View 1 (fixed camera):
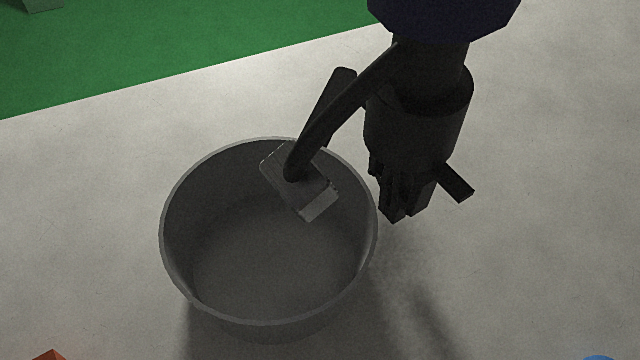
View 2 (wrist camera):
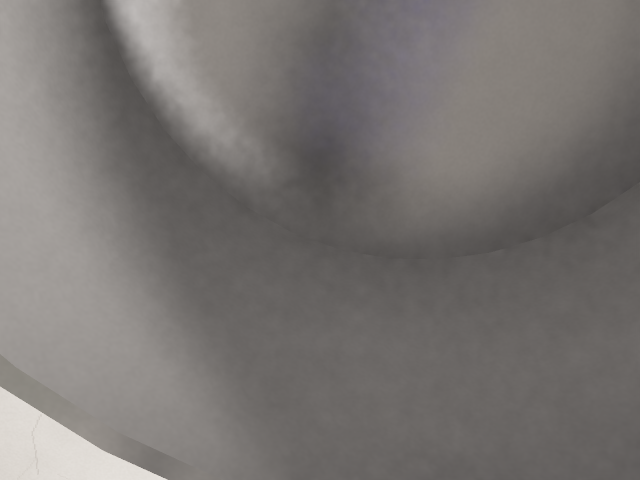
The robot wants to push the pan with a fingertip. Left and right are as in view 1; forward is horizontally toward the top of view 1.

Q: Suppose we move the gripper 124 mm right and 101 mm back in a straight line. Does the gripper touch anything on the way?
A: No
